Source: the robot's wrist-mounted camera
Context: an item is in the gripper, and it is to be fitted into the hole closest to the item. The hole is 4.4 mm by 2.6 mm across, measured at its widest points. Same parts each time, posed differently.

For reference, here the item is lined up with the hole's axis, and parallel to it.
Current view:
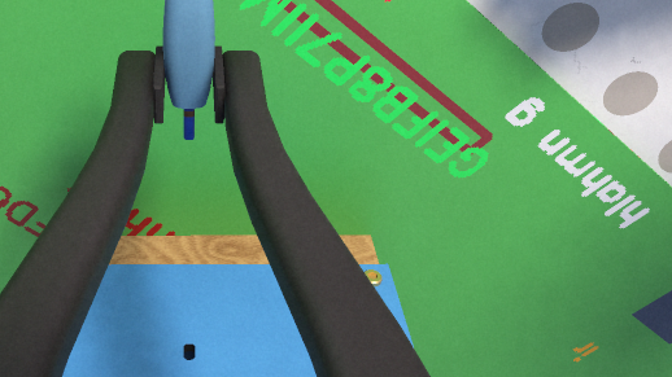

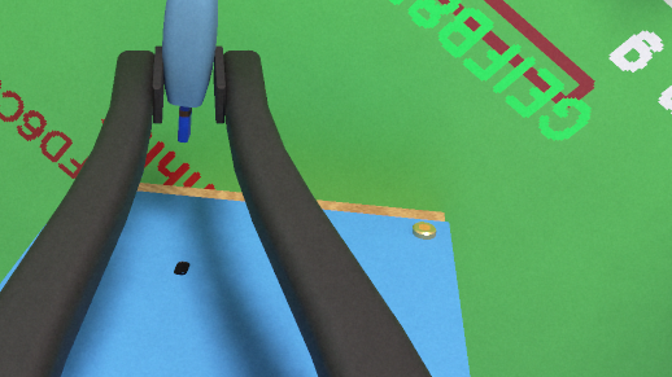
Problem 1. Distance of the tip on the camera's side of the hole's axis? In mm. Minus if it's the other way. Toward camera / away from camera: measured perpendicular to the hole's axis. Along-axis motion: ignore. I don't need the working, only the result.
-1

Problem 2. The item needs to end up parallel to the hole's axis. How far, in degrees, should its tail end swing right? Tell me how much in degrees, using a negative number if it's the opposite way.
-5
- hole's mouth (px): (181, 268)

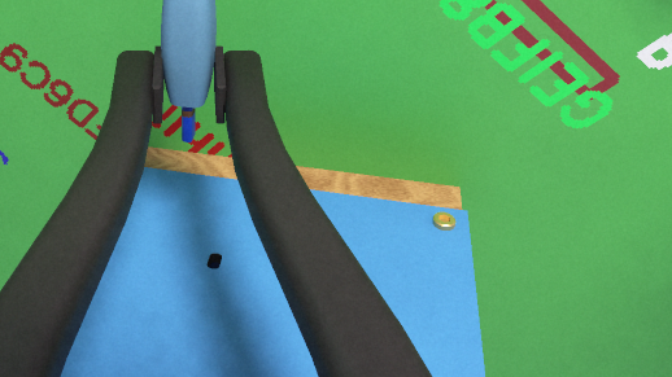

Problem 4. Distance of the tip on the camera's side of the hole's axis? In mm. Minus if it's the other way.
1

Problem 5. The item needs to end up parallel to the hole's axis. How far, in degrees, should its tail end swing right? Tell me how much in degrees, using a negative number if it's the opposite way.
-2
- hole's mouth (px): (214, 260)

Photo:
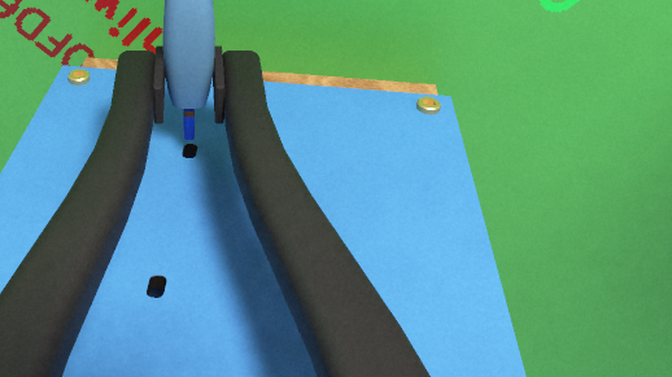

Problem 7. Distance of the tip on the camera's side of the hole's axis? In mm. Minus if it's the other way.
0

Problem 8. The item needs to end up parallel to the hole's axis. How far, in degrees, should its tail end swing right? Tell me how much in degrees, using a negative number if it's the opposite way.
0
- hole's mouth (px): (189, 150)

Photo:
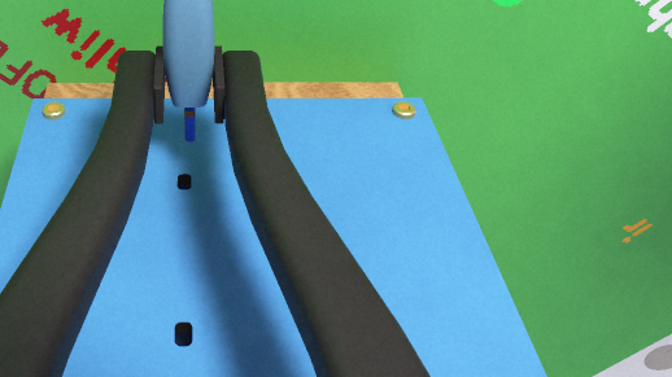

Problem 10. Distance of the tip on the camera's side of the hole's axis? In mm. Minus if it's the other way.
-3

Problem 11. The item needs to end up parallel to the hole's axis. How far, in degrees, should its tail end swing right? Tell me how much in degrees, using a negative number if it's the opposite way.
1
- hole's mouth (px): (184, 181)
